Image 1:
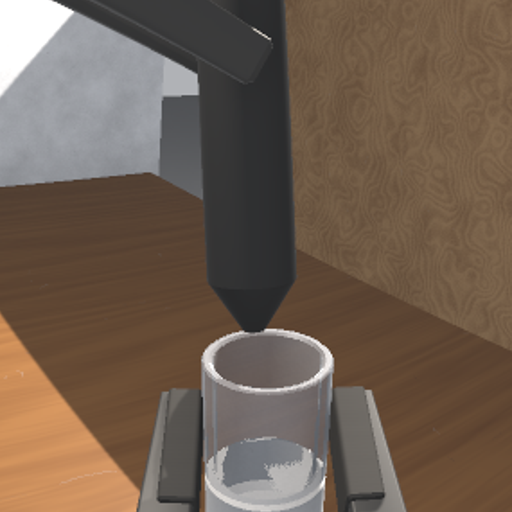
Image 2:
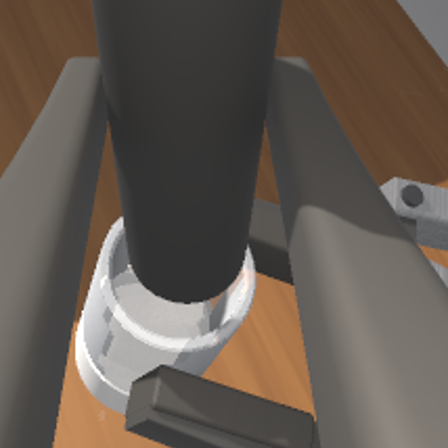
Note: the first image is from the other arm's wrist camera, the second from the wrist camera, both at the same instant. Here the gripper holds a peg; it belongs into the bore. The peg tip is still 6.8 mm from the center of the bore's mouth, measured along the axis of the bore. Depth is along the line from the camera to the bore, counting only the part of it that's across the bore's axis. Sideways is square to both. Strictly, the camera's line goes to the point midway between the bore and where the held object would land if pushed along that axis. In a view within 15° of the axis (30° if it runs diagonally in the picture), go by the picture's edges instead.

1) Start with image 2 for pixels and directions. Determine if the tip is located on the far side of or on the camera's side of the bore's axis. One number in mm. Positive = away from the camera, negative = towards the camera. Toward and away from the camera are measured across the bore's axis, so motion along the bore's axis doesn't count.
-2.5
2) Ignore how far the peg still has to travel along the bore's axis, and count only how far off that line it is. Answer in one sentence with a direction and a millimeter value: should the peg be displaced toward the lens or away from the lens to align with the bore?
It should be displaced 2.5 mm away from the lens.
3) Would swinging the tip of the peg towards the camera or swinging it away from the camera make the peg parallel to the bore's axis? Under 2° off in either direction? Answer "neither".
towards
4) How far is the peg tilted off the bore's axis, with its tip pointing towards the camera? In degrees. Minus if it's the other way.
-5.3
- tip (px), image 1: [254, 329]
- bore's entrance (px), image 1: [267, 358]
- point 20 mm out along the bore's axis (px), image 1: [268, 266]
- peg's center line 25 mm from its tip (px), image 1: [248, 203]
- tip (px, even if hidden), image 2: [186, 270]
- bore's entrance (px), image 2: [179, 269]
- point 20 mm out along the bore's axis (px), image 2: [204, 219]
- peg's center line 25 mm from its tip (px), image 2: [186, 201]
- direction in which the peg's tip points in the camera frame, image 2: [0.00, 0.60, 0.80]
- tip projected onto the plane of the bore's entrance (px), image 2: [178, 285]
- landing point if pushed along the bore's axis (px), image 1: [253, 359]
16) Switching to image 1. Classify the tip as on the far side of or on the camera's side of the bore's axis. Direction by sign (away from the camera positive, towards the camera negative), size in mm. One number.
-0.5
